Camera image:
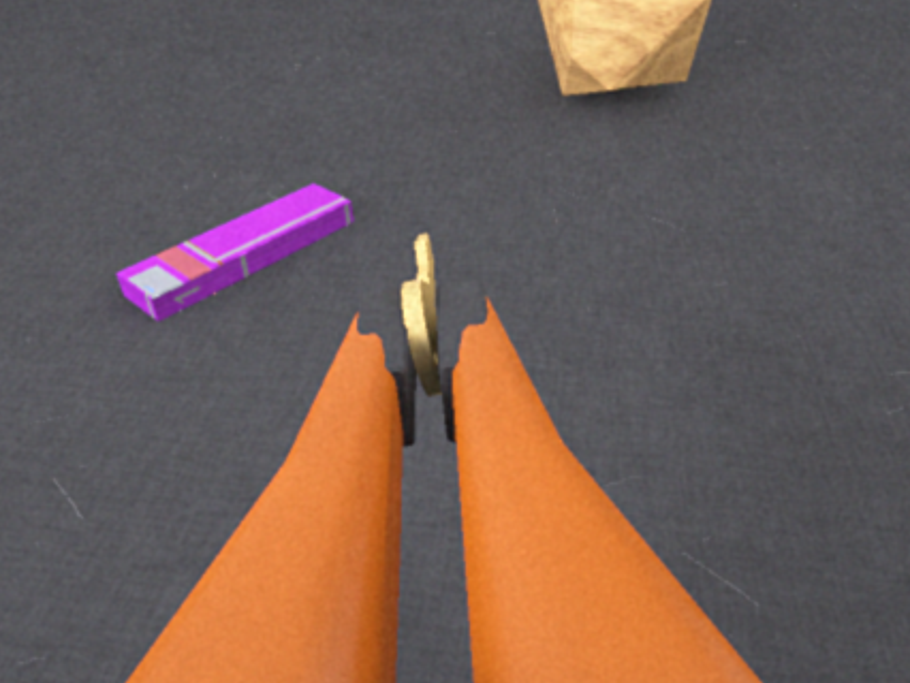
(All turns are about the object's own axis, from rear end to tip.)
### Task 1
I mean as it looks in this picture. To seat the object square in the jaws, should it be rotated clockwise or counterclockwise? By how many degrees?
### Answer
9° clockwise

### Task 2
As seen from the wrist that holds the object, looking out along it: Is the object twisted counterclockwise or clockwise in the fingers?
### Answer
counterclockwise

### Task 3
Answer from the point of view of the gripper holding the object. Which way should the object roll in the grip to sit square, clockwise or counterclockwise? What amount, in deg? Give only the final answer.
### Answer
9° clockwise

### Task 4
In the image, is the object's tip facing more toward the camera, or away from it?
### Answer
away
